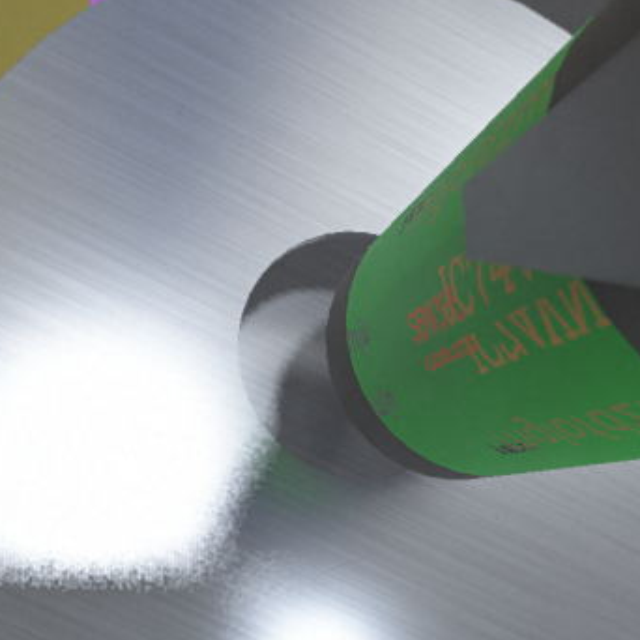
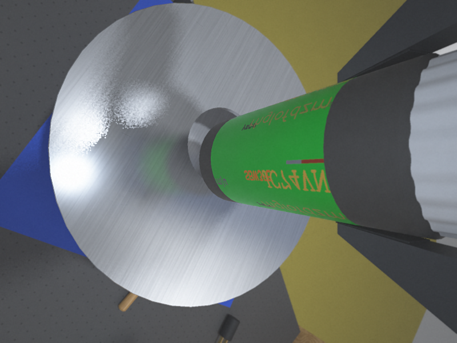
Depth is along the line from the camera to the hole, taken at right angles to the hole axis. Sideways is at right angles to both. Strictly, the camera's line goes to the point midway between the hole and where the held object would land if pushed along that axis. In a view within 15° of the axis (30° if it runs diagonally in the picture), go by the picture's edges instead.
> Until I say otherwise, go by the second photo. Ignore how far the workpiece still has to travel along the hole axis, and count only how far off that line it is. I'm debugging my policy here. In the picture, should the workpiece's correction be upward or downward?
Upward
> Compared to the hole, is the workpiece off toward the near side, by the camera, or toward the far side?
Toward the near side, 7.3 mm.
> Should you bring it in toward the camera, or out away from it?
Out away from it
